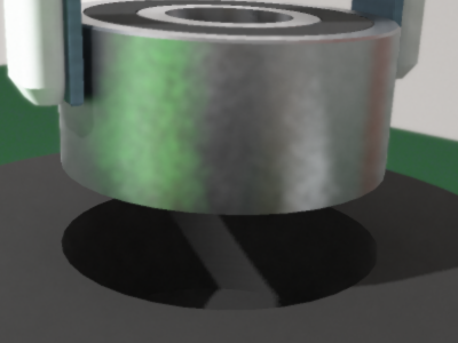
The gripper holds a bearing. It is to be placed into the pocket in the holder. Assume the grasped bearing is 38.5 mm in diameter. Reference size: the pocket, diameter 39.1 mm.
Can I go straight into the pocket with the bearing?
Yes. It's lined up and straight, so slide it straight in.

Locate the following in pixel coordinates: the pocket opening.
[220, 236]

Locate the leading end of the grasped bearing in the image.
[223, 157]

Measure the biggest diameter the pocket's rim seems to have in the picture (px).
316

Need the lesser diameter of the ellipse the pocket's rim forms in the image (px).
123

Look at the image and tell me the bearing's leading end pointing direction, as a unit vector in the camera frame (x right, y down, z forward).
[-0.04, 0.94, 0.34]

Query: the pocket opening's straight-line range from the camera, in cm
9.8 cm

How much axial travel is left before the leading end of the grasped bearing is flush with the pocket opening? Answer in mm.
10.3 mm

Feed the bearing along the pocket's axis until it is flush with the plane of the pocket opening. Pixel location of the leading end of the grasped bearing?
[220, 236]

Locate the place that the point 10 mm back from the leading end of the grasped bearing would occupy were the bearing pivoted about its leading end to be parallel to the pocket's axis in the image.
[226, 75]

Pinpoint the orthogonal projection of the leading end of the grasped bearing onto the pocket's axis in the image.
[223, 157]
